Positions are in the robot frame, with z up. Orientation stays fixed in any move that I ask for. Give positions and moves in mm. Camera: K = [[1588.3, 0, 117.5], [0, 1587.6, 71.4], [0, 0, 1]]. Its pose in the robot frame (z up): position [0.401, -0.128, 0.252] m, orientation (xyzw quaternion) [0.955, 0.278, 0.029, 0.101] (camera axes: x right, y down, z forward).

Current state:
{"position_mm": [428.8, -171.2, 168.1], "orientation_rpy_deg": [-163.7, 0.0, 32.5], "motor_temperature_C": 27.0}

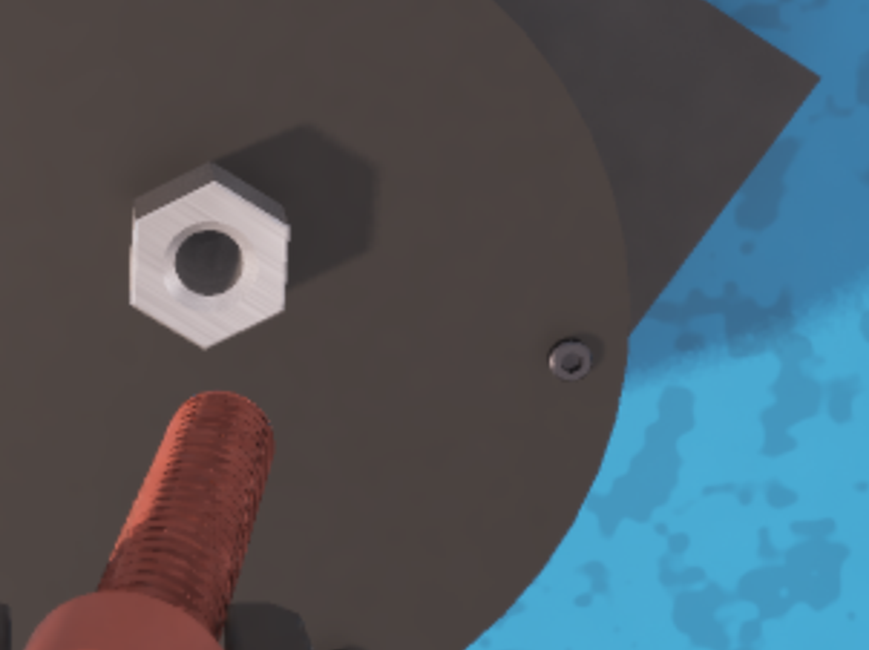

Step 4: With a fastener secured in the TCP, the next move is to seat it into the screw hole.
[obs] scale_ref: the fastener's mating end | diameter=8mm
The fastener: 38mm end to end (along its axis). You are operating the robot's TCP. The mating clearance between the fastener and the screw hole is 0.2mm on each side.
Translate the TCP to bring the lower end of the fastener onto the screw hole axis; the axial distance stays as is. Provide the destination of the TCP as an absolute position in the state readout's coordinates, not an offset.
[437.6, -179.1, 168.1]
